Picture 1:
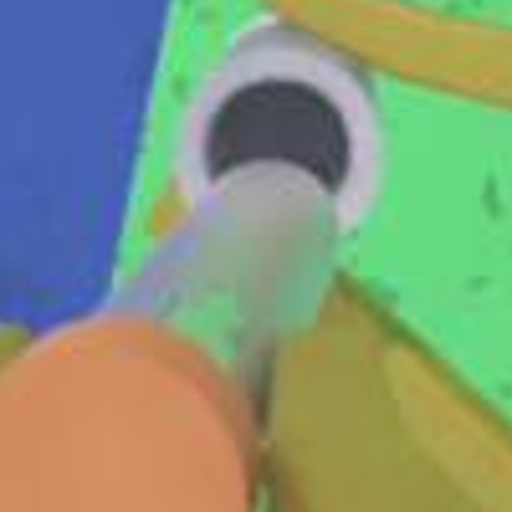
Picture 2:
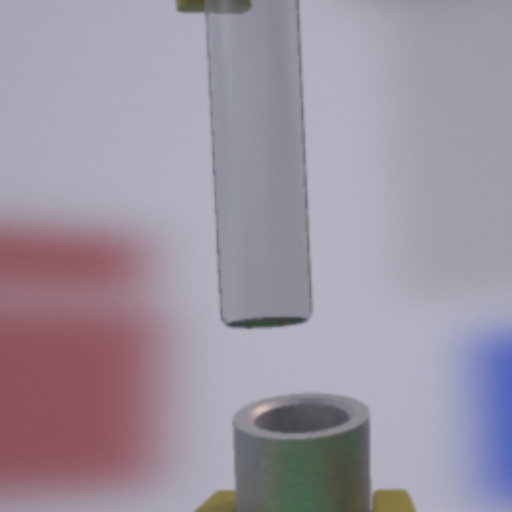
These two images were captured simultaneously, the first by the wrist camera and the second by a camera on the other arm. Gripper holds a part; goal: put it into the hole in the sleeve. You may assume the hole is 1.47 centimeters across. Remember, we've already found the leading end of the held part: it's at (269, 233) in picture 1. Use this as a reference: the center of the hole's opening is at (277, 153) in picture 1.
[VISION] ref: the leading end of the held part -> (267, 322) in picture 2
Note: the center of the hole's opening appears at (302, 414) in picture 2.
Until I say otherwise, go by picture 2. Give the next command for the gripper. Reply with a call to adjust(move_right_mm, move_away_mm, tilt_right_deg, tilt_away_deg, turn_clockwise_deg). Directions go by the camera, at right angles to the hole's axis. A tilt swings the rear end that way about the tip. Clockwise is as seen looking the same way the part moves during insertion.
adjust(4.8, 1.5, 1, -4, 0)
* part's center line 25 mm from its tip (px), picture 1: (230, 293)
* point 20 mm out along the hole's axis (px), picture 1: (268, 188)
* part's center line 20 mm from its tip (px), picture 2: (261, 187)
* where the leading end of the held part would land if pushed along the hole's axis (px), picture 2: (270, 419)
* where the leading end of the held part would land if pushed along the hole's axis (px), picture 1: (276, 204)
